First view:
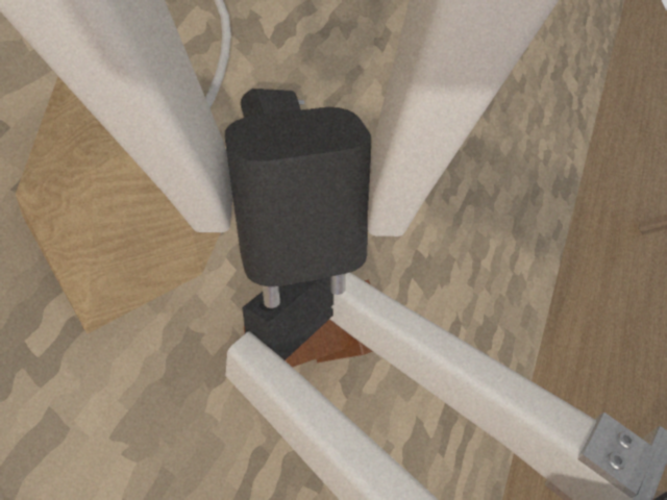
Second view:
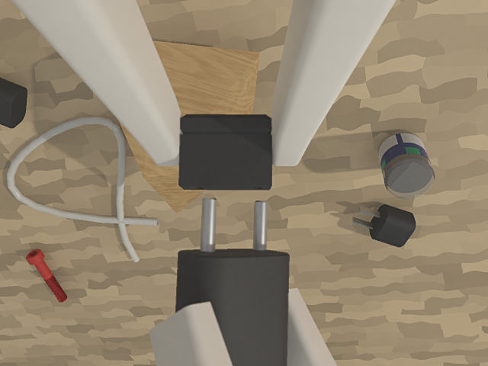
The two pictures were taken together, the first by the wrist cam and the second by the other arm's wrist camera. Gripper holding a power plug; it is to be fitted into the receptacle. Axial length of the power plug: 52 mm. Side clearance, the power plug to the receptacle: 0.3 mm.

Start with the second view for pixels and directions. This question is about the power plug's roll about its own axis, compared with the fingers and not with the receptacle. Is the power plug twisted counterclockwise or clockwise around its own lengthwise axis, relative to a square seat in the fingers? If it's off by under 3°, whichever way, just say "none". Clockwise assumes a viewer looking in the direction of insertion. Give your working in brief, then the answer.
Across its leading end, its midline runs from (203, 197) to (266, 201)
Square in the fingers, that would run from (210, 197) to (259, 201)
So it's rolled about 16° counterclockwise
So: counterclockwise
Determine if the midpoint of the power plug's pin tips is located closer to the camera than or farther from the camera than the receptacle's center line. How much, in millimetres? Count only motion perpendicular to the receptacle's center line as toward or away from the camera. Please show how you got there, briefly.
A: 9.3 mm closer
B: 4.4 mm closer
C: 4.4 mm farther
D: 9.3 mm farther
The second view: leading end at (236, 199), receptacle at (226, 188)
The first view: leading end at (305, 297), receptacle at (289, 286)
Let g be the gap along the axis, d the offset away from the second view's camera, and s the offset to the right in the second view
s ≈ 3.3 mm
In the second view it looks 3.3 mm out along the axis: 0.99 g + 0.12 d = 3.3
In the first view it looks 4.2 mm across the axis (right is positive): -0.7 d - 0.71 s = 4.2
Solving: g = 4.5 mm, d = -9.3 mm
So: A
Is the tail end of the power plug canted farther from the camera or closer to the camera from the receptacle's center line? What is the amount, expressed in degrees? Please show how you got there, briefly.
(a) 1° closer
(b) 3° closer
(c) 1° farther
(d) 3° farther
Leading end at (236, 199)
30 mm back along its center line: (233, 299)
If it were straight, that would be at (235, 300)
The difference has a component of 0.8 px farther from the camera
At about 0.46 px/mm, that's 0.8 / 0.46 = 1.7 mm
Its tail end leans asin(1.7 / 30) = 3° that way, so its leading end points closer to the camera
So: d
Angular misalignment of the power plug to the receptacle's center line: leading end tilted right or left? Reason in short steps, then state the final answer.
Leading end at (236, 199)
30 mm back along its center line: (233, 299)
If it were straight, that would be at (235, 300)
The difference has a component of 2.7 px left
At about 3.36 px/mm, that's 2.7 / 3.36 = 0.8 mm
Its tail end leans asin(0.8 / 30) = 2° that way, so its leading end points right
So: right
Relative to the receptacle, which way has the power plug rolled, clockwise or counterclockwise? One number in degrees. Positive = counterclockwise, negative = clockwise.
-36
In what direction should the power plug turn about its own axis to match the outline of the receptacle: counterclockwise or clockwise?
counterclockwise
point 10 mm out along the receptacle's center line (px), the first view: (288, 261)
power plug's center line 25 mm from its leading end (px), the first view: (301, 226)
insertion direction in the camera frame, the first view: [-0.03, 0.75, 0.67]
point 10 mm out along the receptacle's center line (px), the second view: (225, 219)
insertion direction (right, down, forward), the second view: [0.00, -0.99, 0.13]
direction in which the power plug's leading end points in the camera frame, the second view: [0.03, -1.00, 0.08]
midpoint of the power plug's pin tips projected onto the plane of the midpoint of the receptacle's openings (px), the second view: (236, 185)
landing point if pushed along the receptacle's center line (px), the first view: (305, 307)
